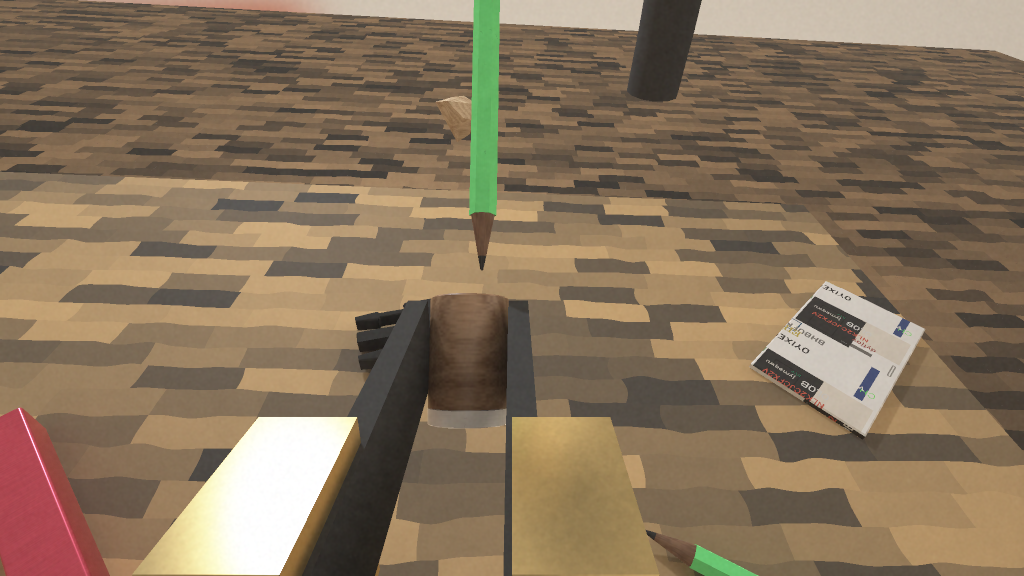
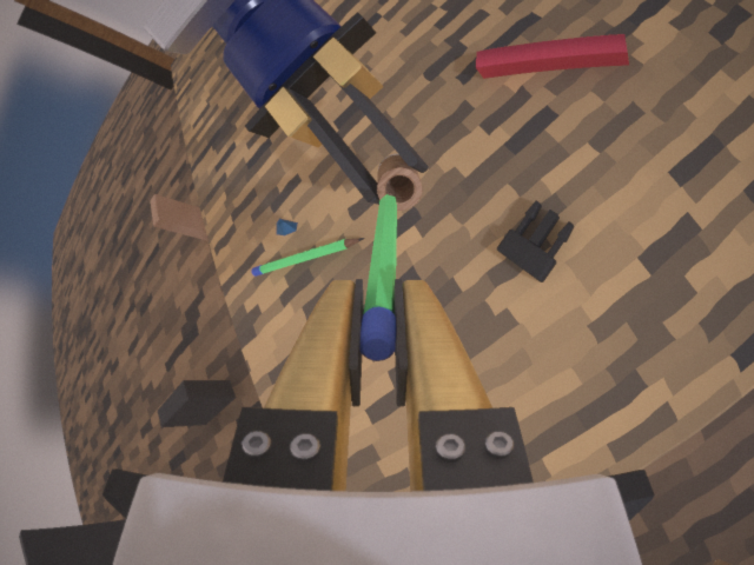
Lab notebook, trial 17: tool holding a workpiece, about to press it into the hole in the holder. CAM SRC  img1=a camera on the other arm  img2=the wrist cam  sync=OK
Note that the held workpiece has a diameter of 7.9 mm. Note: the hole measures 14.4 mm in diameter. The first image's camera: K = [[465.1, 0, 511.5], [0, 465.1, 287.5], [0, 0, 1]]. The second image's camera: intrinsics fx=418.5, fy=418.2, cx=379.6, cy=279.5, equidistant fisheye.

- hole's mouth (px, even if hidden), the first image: [470, 298]
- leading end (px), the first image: [481, 270]
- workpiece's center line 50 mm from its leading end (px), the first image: [484, 102]
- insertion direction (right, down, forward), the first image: [0.00, 0.99, -0.16]
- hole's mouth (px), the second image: [399, 189]
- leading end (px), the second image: [389, 193]
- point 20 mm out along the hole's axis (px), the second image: [401, 202]
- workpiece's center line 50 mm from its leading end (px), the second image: [386, 229]
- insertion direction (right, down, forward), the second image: [0.00, -0.49, 0.87]
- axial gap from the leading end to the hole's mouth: 8 mm
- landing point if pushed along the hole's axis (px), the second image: [388, 188]
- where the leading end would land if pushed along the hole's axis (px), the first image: [481, 296]

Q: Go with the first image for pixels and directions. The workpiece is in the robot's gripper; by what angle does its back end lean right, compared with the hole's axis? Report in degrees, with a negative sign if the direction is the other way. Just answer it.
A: 0

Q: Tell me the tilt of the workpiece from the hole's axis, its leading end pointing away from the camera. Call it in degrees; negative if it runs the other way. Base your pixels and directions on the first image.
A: 3

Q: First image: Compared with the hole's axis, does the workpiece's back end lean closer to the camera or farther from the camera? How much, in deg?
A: closer, 3°

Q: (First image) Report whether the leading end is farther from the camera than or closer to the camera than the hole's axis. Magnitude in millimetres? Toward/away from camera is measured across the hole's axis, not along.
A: closer, 4 mm

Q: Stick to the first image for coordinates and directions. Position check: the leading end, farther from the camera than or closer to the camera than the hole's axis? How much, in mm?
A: closer, 4 mm

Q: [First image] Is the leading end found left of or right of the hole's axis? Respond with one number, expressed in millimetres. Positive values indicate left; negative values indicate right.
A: -3

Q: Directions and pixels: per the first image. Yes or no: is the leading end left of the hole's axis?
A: no
